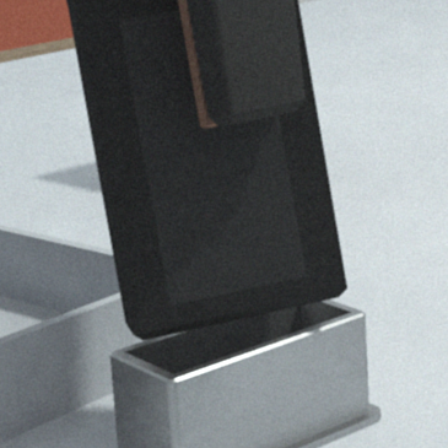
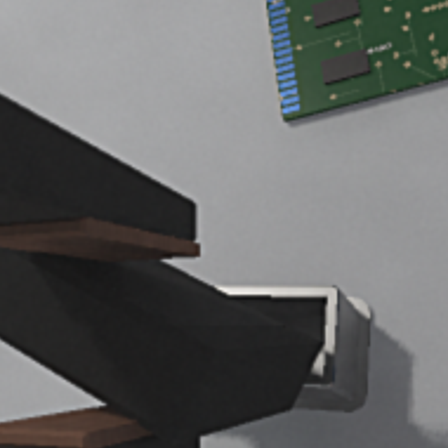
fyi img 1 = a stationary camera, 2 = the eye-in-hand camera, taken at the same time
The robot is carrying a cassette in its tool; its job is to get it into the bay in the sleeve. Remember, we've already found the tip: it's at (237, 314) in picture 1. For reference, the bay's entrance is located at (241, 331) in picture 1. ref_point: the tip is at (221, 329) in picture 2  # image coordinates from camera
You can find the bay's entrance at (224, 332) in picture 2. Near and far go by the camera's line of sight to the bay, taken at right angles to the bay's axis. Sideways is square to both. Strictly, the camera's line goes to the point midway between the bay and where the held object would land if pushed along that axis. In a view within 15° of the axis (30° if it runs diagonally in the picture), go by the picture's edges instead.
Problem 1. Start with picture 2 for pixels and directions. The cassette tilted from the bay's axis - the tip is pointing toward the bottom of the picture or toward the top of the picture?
Up

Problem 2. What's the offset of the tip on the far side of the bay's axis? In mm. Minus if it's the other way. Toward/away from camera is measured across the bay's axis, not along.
-0.5

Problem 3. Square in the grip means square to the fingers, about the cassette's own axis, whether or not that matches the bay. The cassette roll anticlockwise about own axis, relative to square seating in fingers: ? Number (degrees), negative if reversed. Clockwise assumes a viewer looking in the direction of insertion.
-28

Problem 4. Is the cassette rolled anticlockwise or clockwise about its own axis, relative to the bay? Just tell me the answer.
Clockwise

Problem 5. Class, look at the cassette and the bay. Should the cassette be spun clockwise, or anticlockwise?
anticlockwise

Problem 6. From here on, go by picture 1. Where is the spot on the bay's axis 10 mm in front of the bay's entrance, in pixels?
(238, 276)

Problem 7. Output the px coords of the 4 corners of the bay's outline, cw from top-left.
(123, 351), (300, 294), (352, 312), (173, 374)

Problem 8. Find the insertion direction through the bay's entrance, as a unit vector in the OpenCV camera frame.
[0.03, 0.98, 0.22]

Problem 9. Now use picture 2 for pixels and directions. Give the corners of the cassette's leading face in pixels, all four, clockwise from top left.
(159, 266), (315, 346), (289, 398), (137, 314)

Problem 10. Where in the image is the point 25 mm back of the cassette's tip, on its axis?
(169, 330)

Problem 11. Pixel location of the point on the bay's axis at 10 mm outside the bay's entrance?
(207, 321)

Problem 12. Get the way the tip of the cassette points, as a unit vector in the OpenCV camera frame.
[0.46, 0.04, 0.89]

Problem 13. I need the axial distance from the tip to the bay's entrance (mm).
3.3

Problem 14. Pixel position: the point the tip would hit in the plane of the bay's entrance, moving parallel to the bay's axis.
(227, 333)

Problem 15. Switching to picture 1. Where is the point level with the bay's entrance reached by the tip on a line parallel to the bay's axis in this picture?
(238, 332)
